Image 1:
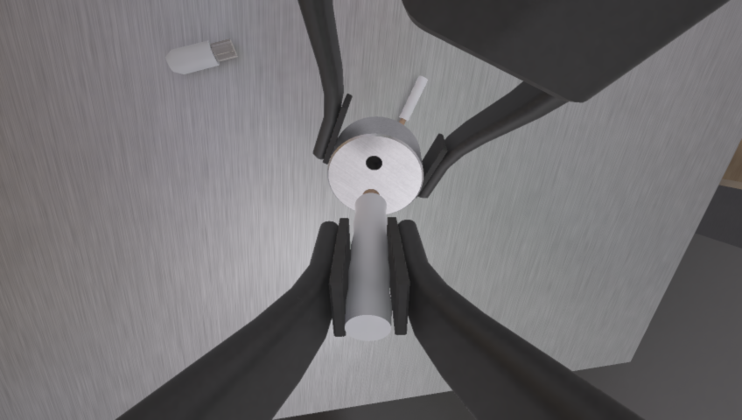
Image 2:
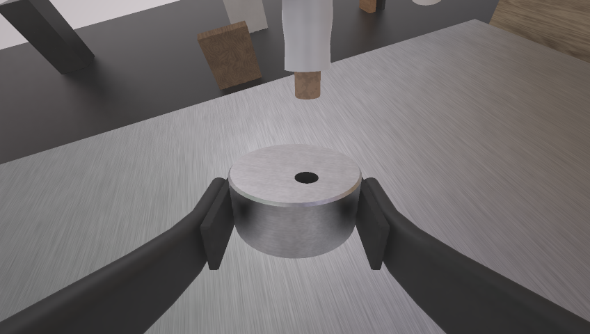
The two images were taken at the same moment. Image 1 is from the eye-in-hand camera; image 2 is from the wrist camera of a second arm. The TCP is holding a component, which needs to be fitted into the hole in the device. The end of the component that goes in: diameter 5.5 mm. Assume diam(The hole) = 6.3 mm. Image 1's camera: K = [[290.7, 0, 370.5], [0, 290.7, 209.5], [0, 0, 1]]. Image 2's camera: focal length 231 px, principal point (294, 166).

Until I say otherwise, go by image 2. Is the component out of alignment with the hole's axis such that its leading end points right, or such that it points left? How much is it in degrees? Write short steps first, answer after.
Leading end at (307, 96)
10 mm back along its center line: (307, 45)
If it were straight, that would be at (308, 45)
The difference has a component of 1.3 px left
At about 5.0 px/mm, that's 1.3 / 5.0 = 0.3 mm
Its tail end leans asin(0.3 / 10) = 2° that way, so its leading end points right
So: 2° right
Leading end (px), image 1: (371, 195)
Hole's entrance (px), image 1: (374, 163)
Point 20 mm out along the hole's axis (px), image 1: (370, 195)
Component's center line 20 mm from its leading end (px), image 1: (370, 238)
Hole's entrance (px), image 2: (306, 177)
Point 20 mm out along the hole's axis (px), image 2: (308, 98)
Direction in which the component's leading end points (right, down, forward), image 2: [0.03, 0.86, 0.50]
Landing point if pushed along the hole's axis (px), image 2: (305, 177)
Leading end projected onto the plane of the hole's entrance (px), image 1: (374, 162)

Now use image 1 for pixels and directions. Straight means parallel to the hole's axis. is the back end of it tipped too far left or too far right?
right

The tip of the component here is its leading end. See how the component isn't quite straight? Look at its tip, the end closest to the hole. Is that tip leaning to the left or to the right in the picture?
Left
